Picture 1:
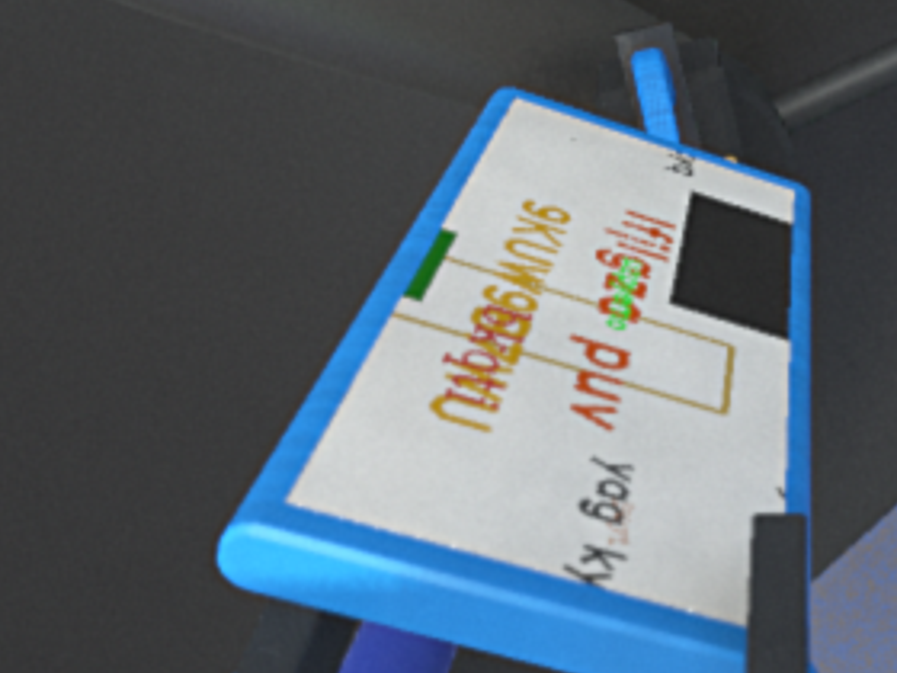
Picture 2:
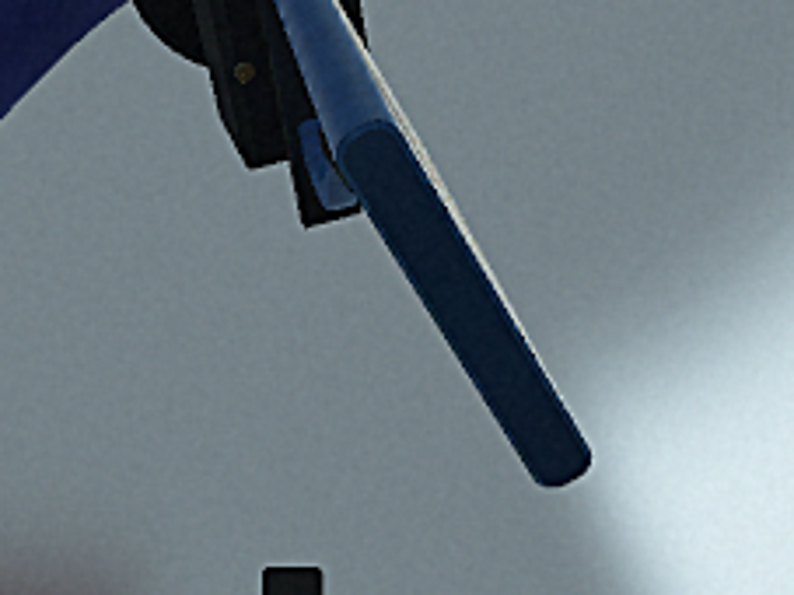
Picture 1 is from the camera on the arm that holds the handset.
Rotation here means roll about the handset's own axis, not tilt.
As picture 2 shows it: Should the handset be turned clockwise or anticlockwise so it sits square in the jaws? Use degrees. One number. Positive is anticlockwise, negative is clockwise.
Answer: -20

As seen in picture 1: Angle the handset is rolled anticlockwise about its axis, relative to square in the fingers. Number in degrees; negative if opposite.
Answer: -20

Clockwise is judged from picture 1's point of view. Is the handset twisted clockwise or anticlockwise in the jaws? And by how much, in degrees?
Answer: Clockwise, 20°

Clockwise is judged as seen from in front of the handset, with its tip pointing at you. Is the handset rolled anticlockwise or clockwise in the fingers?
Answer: Anticlockwise
